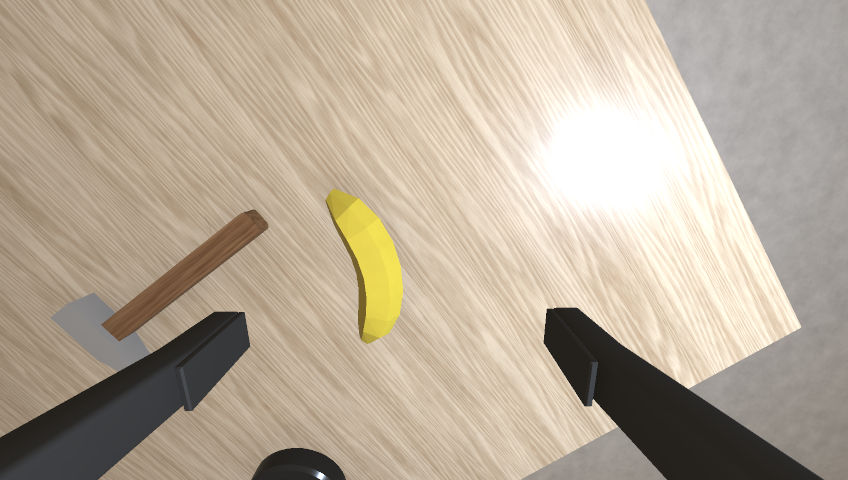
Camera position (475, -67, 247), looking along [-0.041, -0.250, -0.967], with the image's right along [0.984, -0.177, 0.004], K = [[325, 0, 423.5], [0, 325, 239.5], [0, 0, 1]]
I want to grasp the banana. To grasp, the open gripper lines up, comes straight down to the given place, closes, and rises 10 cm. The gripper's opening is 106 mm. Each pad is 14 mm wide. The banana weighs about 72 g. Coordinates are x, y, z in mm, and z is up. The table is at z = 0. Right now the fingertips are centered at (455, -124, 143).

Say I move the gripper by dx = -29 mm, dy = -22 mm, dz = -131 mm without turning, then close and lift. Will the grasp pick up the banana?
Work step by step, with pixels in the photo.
Open fingertips: (309, 272) and (447, 270)
Their height above the table: 12 mm
Way in: clear.
The fingers overlap it by 18 mm from their tips.
Width at the pads: 36 mm
Once gripped, the pads press on it about 5° from head-on.
Weight: about 72 g
Center of mass: (371, 270), 6 mm horizontally from the middle of where it's gripped
The pads can hold that.
Answer: Yes.

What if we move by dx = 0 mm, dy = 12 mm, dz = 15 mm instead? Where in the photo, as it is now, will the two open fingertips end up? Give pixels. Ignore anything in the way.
(209, 319) and (559, 315)

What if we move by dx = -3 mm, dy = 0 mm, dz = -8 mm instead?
(251, 319) and (529, 316)

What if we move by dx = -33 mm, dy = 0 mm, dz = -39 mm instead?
(225, 297) and (446, 294)

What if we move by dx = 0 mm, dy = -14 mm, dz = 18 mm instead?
(231, 398) and (569, 394)
